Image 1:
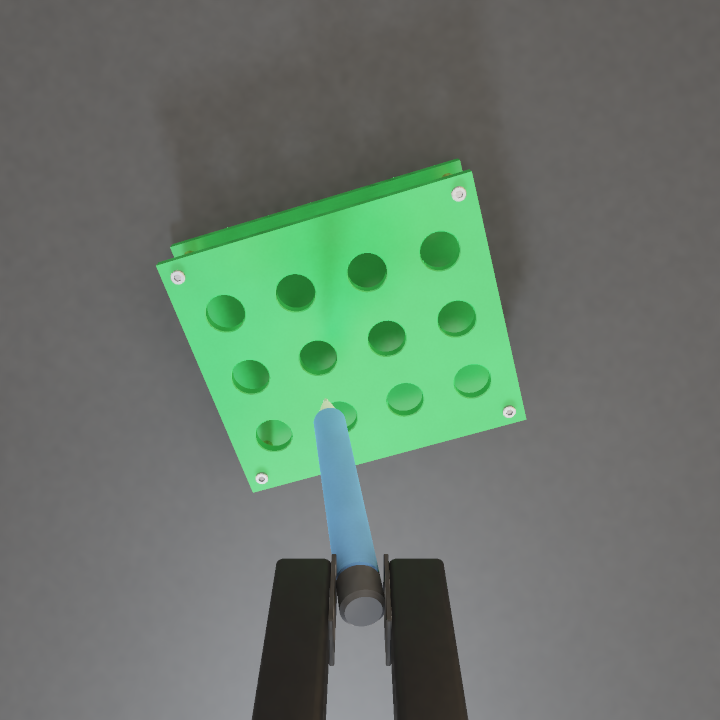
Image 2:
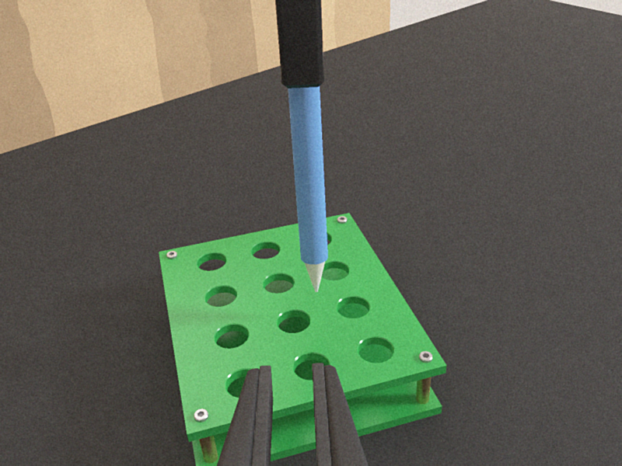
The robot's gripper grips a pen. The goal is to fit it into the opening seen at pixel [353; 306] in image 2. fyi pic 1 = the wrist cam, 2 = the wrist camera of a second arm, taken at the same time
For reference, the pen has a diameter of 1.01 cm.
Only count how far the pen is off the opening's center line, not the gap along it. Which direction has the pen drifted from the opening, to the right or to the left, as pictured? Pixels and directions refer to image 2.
It has drifted to the left.

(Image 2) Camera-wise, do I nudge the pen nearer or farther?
farther

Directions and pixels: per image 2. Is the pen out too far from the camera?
No

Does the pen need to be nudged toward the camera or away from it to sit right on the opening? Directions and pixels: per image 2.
Away from it

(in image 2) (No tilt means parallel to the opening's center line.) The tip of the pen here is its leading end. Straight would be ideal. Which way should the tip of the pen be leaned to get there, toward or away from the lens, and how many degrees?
Away from the lens, 5°

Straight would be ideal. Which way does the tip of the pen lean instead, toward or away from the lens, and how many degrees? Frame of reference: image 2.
Toward the lens, 5°

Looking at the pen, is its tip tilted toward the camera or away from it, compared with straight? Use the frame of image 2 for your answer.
toward
